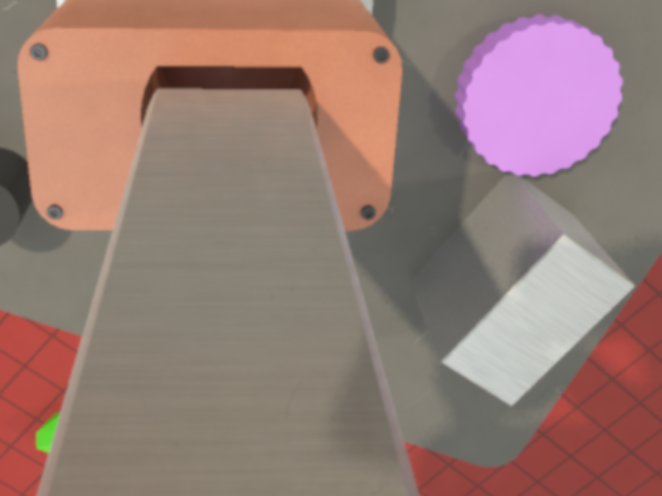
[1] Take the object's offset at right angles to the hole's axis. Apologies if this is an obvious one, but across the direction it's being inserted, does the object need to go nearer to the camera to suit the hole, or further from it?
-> nearer
